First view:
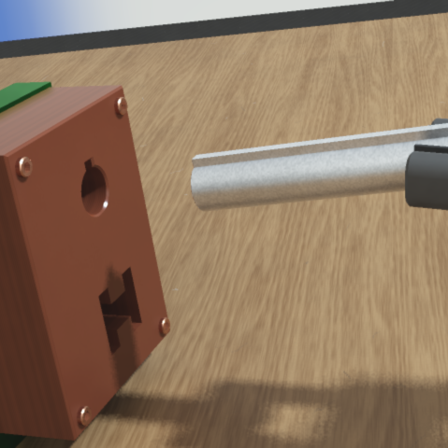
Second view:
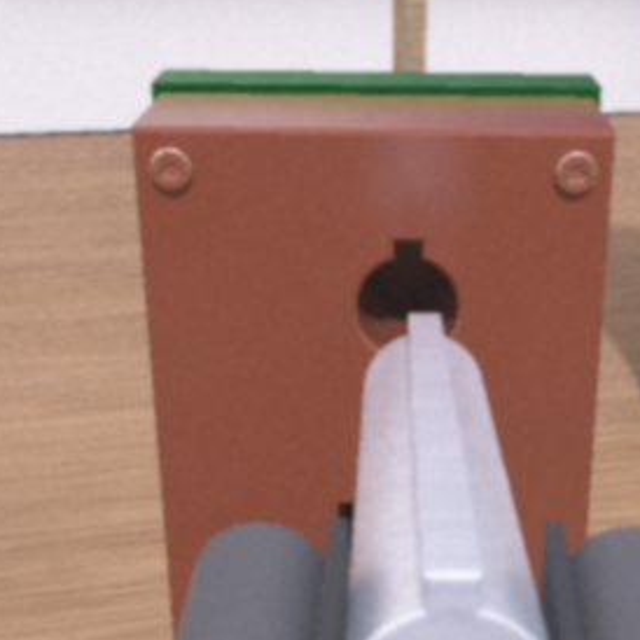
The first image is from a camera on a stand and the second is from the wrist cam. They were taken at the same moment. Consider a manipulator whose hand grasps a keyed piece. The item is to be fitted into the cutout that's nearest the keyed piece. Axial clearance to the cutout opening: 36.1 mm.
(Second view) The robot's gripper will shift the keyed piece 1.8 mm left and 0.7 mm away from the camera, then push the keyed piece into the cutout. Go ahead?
Not yet. Swing the keyed piece's rear end 6° away from the camera, pivoting on its tip. Then make that move, and guide it straight in.
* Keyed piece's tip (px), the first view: (201, 187)
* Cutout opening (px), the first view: (95, 190)
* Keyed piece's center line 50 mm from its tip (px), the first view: (357, 169)
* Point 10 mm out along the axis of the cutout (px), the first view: (123, 191)
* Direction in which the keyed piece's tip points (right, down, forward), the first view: [-0.93, 0.09, 0.37]
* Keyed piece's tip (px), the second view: (423, 391)
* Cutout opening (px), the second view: (407, 309)
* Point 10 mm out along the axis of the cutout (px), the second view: (408, 330)
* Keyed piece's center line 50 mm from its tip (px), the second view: (435, 527)
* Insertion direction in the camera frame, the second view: [-0.02, -0.45, 0.89]
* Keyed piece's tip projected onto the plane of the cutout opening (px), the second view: (419, 304)
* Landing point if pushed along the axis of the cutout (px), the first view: (97, 186)
